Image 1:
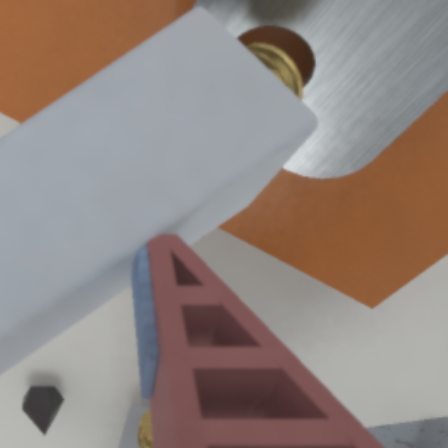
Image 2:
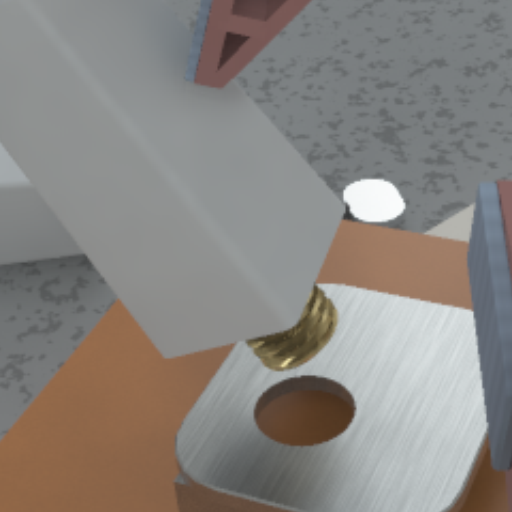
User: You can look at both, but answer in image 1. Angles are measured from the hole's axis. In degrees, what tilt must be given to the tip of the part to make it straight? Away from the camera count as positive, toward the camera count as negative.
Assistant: -2°

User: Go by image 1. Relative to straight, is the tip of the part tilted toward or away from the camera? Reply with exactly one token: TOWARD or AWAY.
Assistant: AWAY

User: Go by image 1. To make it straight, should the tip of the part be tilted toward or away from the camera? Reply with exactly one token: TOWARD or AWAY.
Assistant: TOWARD

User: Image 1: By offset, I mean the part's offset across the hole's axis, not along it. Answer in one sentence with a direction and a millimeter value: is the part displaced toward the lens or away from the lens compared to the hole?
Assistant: It is displaced 4.4 mm toward the lens.

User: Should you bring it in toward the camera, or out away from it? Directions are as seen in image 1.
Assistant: Out away from it

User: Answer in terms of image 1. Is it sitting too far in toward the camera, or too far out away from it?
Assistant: Too far in toward the camera

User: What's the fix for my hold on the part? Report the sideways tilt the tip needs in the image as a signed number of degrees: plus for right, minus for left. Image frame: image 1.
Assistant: -29°
